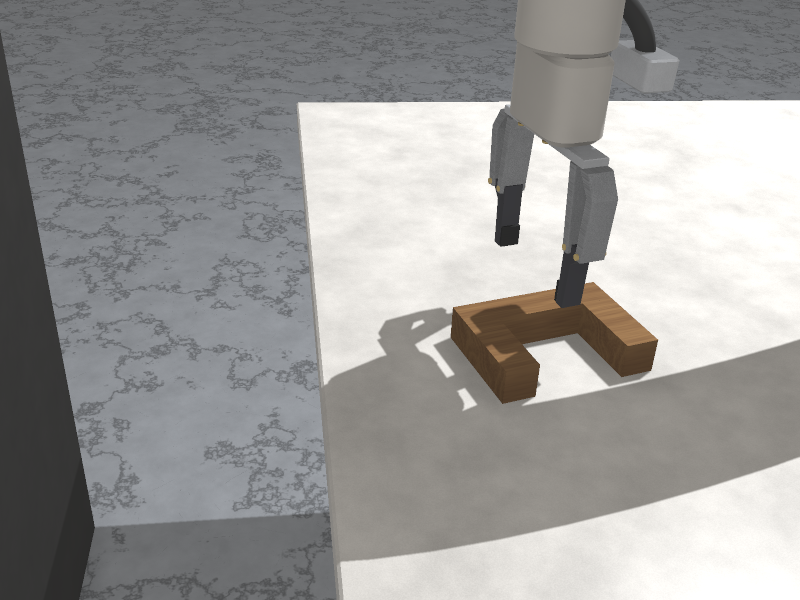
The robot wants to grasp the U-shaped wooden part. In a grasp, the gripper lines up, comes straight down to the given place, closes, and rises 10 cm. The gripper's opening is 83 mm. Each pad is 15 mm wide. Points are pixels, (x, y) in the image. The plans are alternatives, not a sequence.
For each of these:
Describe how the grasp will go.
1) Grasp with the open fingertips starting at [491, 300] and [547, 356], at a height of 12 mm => It's held firmly, and lifts cleanly.
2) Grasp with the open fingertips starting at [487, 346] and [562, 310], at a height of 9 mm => A finger hits the U-shaped wooden part on the way in.
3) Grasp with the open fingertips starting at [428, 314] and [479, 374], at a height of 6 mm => A finger hits the U-shaped wooden part on the way in.
